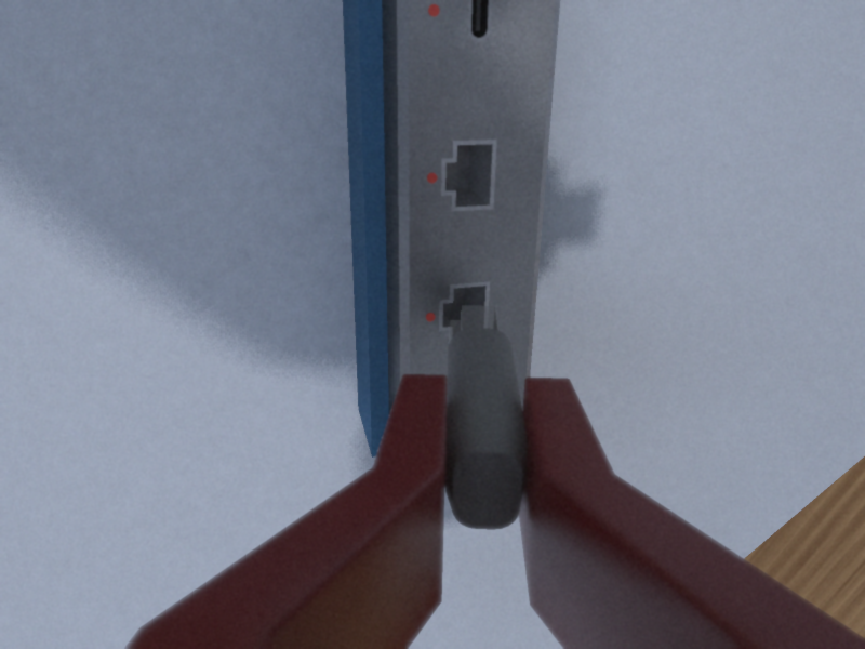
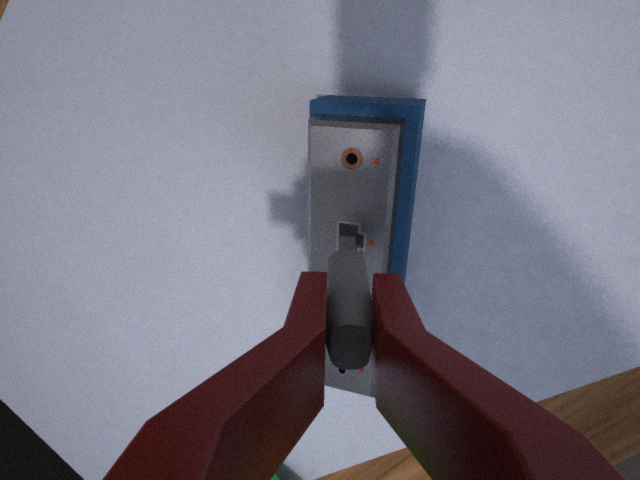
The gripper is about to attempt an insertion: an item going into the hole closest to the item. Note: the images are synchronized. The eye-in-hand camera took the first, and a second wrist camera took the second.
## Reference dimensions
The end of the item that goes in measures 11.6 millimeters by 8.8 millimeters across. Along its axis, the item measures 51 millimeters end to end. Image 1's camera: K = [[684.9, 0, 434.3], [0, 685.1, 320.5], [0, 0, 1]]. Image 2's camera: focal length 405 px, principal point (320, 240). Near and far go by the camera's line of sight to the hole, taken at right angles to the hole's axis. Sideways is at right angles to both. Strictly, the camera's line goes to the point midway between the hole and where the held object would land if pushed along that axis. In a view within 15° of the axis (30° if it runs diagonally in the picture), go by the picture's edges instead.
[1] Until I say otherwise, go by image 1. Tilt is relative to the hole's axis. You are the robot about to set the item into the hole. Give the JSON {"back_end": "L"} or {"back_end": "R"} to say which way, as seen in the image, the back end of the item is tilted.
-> {"back_end": "L"}
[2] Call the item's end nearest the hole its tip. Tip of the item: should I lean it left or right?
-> Left.
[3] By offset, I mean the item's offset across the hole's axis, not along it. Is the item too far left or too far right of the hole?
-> left
